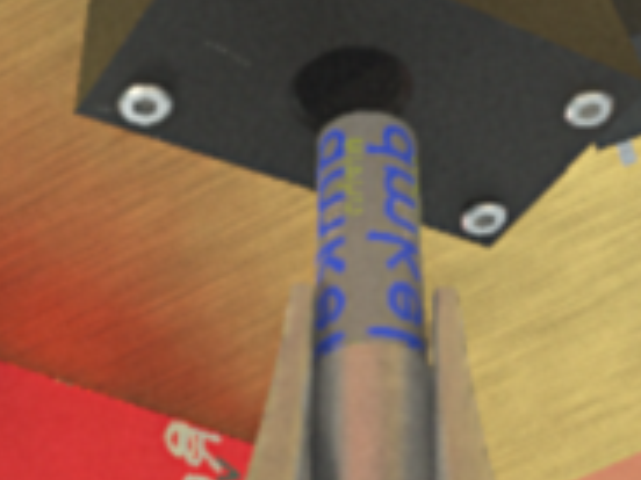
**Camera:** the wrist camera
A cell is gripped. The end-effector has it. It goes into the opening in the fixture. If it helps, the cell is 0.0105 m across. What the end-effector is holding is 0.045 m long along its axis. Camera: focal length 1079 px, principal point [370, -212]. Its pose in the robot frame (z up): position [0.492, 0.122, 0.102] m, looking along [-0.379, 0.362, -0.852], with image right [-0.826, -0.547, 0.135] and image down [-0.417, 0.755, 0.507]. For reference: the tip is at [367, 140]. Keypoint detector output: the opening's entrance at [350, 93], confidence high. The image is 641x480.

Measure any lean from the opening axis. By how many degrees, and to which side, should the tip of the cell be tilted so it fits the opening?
7° to the left

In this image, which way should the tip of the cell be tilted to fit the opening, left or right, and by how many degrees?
Left, 7 degrees

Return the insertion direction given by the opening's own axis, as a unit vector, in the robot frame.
[0.00, 0.00, -1.00]

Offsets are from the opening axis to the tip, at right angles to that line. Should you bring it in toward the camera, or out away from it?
In toward the camera

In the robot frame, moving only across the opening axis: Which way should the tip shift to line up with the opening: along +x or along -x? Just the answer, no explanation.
+x

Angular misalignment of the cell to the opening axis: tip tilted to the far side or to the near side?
Near side

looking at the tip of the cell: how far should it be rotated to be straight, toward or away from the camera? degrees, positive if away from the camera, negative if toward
+3°
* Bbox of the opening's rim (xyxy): [297, 53, 403, 130]
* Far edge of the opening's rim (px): [356, 129]
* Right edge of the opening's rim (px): [402, 83]
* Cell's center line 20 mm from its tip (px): [370, 320]
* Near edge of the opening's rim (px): [343, 54]
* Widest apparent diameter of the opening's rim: 107 px
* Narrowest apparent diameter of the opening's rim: 75 px
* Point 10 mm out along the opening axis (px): [362, 167]
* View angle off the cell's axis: 53°
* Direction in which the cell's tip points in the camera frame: [-0.02, -0.57, 0.82]
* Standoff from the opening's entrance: 0.30 cm
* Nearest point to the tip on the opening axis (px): [353, 114]
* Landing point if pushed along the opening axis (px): [363, 119]
